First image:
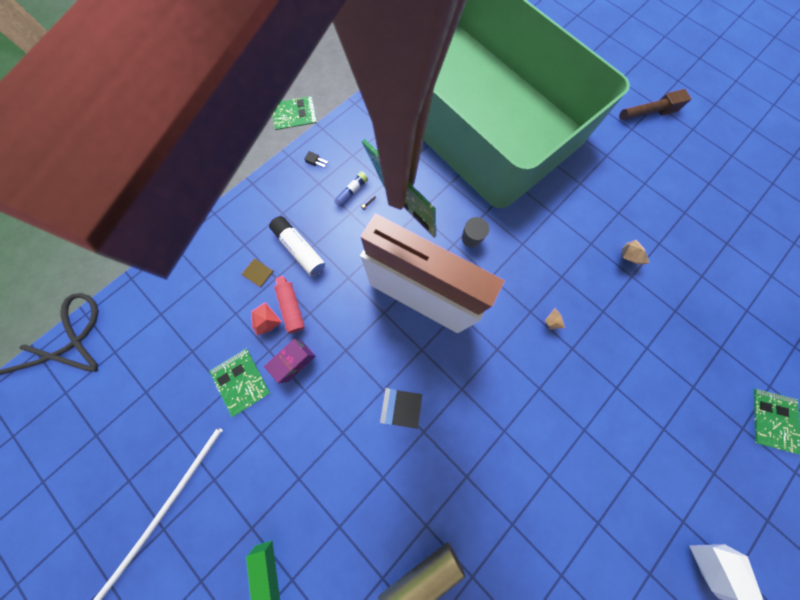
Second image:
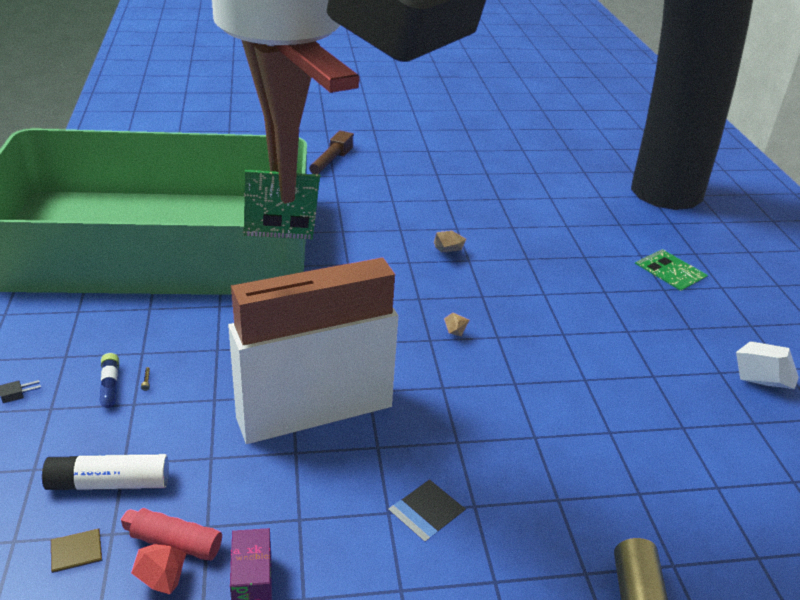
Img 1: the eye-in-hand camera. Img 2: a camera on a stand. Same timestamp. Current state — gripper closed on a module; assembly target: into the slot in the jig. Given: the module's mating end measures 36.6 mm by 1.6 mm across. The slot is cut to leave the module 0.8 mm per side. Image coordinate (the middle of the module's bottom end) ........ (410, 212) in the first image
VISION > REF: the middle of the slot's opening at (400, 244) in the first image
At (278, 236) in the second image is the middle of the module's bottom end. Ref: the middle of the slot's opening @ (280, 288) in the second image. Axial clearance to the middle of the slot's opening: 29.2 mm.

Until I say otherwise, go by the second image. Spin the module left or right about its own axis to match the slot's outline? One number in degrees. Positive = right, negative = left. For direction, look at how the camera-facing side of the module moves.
17.2

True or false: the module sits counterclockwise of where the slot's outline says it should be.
False.

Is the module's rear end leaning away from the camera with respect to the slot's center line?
No

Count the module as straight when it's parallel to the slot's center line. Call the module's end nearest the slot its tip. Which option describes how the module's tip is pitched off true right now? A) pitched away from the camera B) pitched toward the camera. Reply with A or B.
A

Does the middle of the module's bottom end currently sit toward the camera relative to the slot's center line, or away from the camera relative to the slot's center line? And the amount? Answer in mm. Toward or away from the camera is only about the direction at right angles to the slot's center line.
Away, 7 mm

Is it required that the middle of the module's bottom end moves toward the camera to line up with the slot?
Yes

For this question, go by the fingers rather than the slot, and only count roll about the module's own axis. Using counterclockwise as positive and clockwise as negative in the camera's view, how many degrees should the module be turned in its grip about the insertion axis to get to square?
+24.1°

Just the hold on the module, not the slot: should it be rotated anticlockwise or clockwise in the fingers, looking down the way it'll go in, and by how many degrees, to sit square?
Anticlockwise, 24.1°

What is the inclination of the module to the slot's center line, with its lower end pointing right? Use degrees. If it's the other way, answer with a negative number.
-4.1
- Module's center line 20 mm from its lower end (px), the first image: (406, 199)
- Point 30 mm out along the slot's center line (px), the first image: (401, 220)
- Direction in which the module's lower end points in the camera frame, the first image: [0.13, -0.01, 0.99]
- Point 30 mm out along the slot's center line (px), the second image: (278, 242)
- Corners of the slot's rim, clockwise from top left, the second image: (245, 293), (312, 280), (314, 283), (246, 296)
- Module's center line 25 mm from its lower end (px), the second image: (280, 204)
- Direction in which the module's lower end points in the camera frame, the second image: [-0.16, 0.61, 0.78]
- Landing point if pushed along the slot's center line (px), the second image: (279, 281)
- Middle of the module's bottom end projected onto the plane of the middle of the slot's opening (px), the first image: (408, 237)

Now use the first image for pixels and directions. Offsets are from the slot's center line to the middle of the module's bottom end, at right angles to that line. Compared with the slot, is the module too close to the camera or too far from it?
Too far

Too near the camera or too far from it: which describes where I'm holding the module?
Too far from it.
